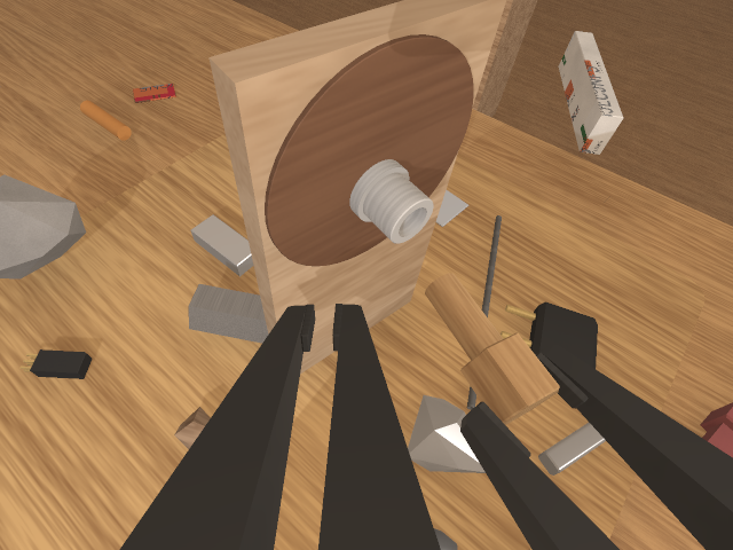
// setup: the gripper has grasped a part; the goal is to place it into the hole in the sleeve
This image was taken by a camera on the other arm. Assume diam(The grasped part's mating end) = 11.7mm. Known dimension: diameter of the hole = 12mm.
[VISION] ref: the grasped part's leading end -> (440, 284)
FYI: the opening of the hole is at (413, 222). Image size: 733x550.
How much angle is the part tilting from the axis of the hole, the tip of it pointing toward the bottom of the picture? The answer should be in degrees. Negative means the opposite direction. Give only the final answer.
-9
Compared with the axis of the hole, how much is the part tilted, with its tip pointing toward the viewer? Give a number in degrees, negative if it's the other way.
-5
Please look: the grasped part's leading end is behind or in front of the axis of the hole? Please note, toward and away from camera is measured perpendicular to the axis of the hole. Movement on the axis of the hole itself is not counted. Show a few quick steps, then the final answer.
Tip at (440, 284), hole at (413, 222)
Gap along the axis ≈ 17.8 mm
Pushed straight in, it lands at (404, 249)
Its miss has a component of 13.1 px away from the viewer
Scale that way ≈ 1.21 px/mm
Offset = 13.1 / 1.21 = 10.8 mm
Answer: Behind
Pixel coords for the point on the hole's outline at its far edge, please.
(418, 228)
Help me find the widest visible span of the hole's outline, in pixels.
38 px
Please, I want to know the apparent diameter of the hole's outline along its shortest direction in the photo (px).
16 px
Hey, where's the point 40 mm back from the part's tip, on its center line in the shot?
(516, 390)
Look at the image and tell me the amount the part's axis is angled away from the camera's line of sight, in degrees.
69°
